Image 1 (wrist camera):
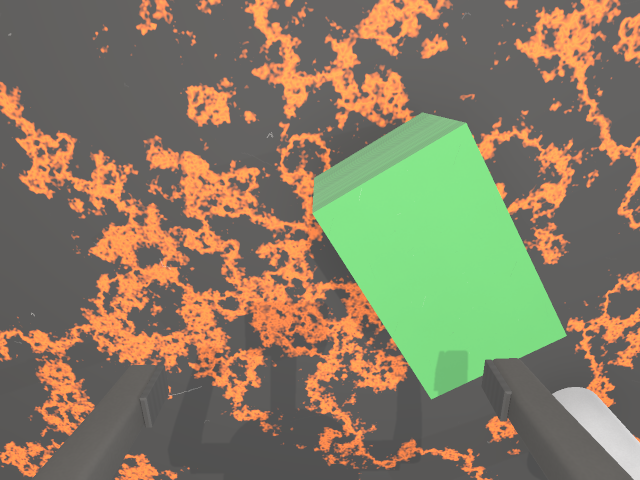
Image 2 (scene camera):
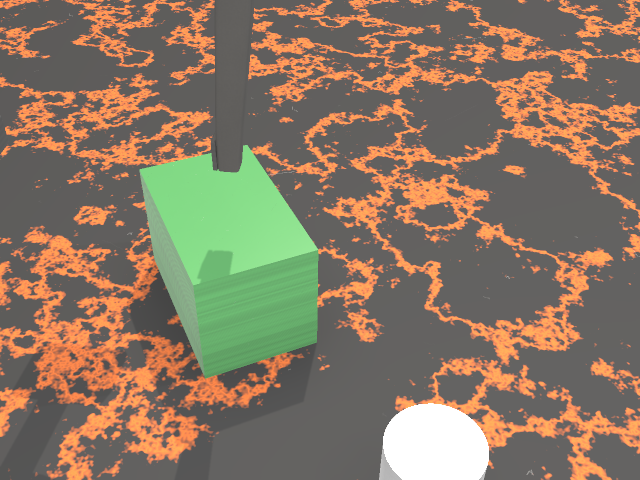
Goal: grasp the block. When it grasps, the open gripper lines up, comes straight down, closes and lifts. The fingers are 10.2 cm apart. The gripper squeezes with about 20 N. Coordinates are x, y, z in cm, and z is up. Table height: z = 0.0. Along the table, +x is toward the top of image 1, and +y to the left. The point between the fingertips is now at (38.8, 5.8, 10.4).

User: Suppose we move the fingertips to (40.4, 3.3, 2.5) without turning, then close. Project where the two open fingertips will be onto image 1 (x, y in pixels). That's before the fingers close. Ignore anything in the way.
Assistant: (269, 245) and (479, 241)

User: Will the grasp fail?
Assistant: Yes

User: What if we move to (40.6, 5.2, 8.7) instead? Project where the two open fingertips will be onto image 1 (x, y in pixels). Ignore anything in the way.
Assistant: (195, 303) and (489, 297)

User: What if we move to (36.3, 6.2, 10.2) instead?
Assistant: (167, 434) and (462, 429)

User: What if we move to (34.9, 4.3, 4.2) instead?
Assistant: (250, 362) and (457, 359)

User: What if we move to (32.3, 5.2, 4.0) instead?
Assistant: (237, 401) and (433, 397)
